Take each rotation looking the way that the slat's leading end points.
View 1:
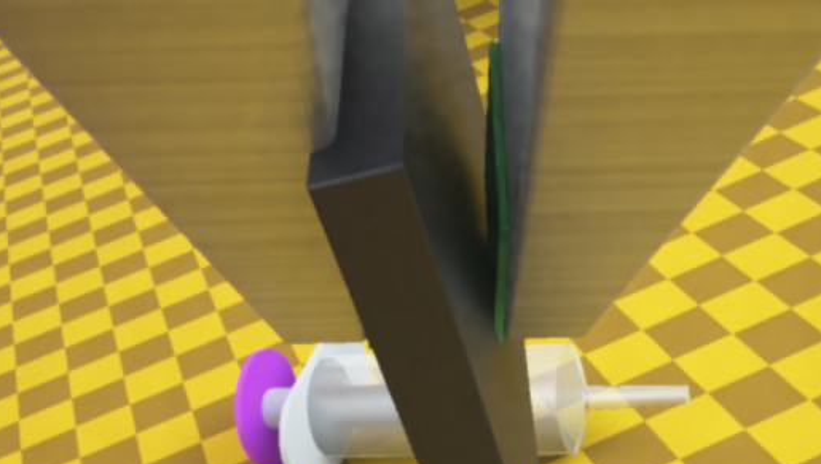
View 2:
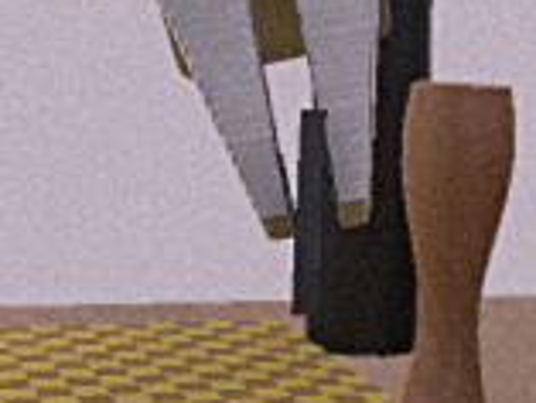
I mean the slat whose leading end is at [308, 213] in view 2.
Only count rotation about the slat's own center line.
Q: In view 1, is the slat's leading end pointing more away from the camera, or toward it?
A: away
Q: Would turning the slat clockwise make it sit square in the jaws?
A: yes
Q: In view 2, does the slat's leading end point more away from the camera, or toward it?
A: toward
